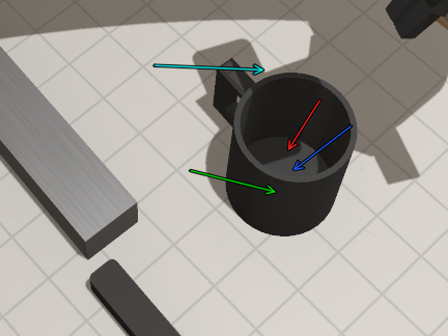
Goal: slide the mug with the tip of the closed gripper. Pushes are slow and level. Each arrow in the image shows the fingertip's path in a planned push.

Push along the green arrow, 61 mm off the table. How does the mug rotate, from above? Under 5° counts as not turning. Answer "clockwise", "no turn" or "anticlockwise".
anticlockwise
